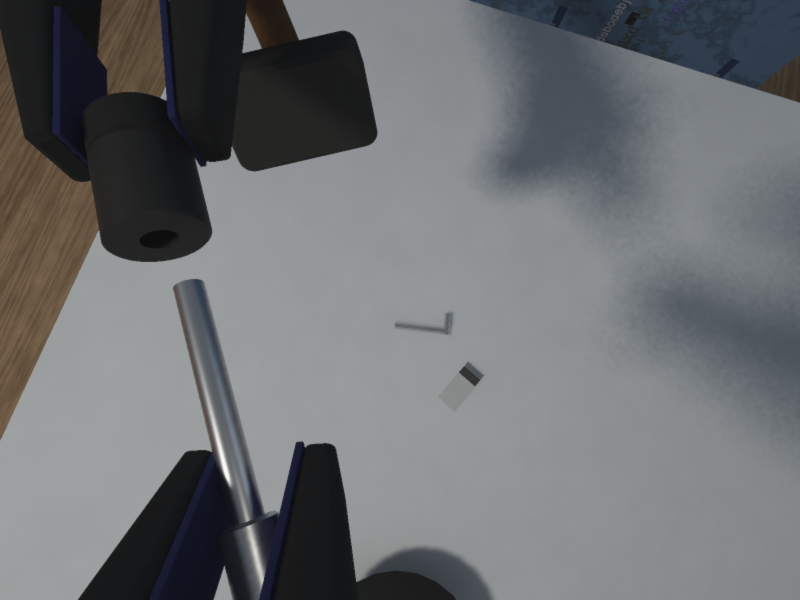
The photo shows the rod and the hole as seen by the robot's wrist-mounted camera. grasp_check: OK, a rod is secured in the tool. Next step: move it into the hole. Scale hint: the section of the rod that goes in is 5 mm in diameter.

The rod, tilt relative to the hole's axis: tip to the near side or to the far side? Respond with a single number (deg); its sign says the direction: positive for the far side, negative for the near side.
+1
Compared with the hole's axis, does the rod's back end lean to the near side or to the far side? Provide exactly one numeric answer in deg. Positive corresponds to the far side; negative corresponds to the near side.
-1
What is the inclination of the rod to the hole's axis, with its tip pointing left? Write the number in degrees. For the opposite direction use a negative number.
+1
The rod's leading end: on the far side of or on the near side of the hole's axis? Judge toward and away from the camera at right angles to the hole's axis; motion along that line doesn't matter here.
Far side
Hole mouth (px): [159, 239]
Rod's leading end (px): [189, 285]
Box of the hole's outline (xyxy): [139, 230, 179, 248]
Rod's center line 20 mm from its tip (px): [217, 399]
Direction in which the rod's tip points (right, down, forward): [-0.35, -0.90, 0.28]
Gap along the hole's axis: 8 mm
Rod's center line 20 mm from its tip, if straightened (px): [214, 400]
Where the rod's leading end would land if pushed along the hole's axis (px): [180, 245]
